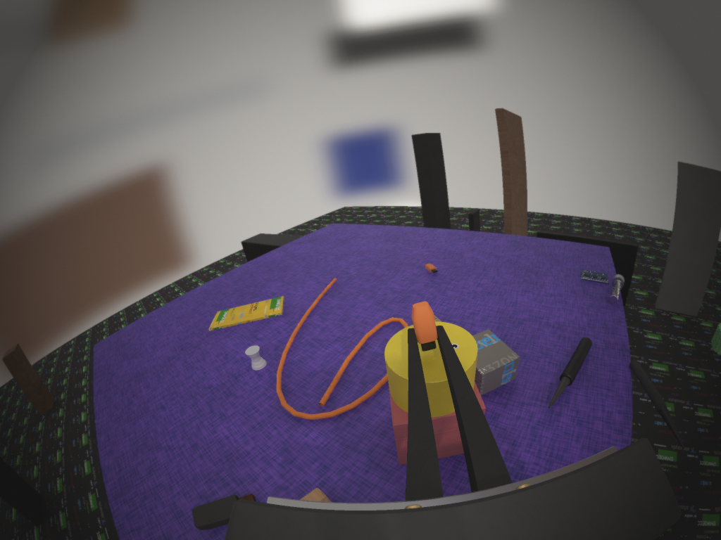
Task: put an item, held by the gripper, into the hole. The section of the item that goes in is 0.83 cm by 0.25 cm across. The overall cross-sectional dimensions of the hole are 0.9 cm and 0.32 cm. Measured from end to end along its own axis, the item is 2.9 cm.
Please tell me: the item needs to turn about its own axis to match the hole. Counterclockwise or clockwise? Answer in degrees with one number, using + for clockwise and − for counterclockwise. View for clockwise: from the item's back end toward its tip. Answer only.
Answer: -2
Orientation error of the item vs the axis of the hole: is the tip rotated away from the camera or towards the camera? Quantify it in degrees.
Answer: towards, 5 deg
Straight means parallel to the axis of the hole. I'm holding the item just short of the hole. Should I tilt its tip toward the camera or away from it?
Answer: Away from the camera.
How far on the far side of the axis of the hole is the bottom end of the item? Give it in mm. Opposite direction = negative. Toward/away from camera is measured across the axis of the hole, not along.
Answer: -3
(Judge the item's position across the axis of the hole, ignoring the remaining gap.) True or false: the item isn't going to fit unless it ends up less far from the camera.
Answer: False
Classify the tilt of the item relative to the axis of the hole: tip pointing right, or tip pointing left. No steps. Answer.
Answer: right
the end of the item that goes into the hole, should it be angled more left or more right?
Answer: left
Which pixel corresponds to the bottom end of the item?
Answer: (429, 349)
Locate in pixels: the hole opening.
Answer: (449, 347)
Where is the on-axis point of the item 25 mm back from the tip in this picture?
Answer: (421, 310)
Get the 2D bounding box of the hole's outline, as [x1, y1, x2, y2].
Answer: [442, 344, 457, 350]
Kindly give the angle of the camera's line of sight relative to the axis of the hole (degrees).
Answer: 50 deg
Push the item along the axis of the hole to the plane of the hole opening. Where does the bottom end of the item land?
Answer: (429, 351)
